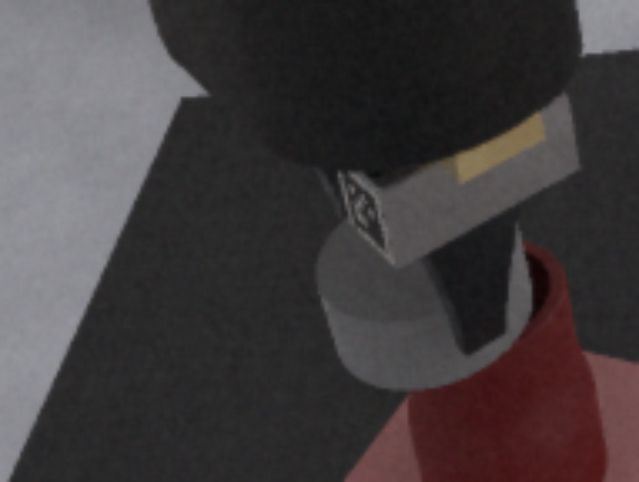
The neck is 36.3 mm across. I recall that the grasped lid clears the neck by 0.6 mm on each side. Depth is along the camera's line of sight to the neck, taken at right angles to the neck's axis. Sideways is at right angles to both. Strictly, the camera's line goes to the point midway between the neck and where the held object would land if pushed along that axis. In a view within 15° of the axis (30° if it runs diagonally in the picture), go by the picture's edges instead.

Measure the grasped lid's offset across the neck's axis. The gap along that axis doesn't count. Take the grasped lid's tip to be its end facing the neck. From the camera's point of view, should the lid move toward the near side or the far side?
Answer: Toward the far side.
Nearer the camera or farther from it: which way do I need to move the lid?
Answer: Farther from it.
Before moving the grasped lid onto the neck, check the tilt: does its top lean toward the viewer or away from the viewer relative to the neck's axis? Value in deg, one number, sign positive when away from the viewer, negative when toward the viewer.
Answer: -1
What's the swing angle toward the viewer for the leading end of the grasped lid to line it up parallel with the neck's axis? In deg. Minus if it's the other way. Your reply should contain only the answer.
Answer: 1
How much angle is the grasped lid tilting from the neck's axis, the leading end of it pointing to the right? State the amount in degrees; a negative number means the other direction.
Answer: 1
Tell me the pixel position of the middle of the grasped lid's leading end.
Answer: (435, 315)
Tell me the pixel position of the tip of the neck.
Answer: (479, 294)
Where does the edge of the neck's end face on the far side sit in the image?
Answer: (466, 243)
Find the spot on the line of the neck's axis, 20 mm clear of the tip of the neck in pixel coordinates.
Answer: (463, 221)
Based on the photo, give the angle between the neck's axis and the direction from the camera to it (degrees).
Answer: 49°
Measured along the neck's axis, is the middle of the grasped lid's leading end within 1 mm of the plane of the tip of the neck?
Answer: Yes
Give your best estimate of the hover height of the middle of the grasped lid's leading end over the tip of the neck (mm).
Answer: 0.6 mm
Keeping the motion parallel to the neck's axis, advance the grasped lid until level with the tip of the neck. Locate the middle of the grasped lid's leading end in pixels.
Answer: (436, 317)
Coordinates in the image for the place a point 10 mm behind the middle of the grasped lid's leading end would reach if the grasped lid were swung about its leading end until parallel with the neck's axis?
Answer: (426, 278)
